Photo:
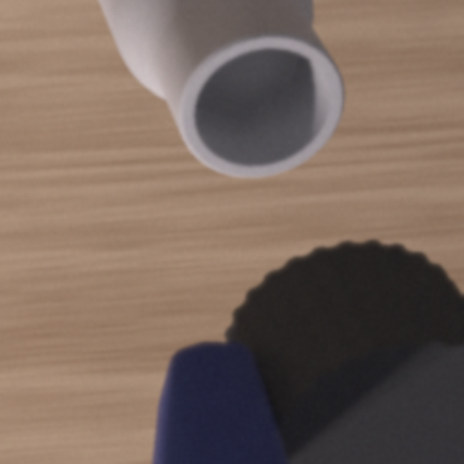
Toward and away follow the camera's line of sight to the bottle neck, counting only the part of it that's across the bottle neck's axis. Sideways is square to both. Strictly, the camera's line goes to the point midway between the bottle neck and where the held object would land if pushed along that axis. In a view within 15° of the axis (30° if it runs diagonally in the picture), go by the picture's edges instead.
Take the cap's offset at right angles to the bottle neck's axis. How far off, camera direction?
11 mm too far from the camera.
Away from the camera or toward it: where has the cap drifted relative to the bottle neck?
Away from it
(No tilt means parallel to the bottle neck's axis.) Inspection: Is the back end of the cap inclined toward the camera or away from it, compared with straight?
The back end is inclined 3° away from the camera.
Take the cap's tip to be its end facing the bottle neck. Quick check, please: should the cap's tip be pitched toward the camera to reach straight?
No
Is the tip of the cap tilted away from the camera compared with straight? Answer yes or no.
no
